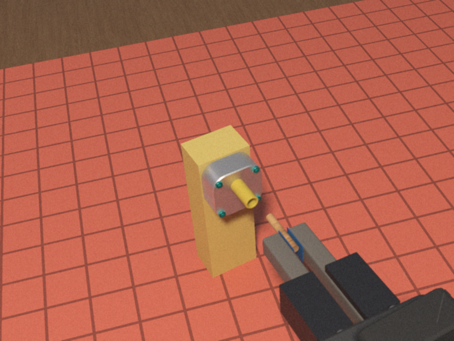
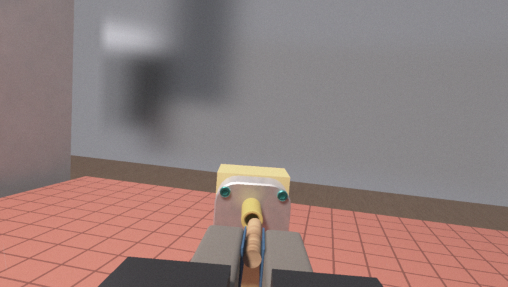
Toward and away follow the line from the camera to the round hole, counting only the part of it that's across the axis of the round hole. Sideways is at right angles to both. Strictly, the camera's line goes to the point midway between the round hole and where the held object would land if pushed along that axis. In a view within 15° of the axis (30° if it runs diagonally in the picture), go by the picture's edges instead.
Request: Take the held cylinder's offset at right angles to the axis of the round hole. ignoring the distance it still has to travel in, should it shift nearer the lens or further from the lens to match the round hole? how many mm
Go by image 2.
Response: further from the lens, 6.7 mm
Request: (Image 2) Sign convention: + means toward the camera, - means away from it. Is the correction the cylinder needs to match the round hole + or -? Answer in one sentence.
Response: The correction is -.
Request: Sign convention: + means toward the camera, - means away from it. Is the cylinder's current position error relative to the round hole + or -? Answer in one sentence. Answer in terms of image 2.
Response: The error is +.
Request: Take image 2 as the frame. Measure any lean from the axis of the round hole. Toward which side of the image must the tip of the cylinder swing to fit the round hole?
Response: Left
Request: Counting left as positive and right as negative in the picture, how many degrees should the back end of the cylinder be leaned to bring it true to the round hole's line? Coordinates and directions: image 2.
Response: -3°
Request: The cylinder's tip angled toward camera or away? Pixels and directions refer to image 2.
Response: away
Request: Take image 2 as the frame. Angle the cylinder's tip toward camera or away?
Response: toward
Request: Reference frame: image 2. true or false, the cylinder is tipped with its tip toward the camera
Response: false
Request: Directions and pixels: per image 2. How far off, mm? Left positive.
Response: -1.1 mm
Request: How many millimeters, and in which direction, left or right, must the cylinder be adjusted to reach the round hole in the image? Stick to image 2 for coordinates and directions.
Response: 1.1 mm, left
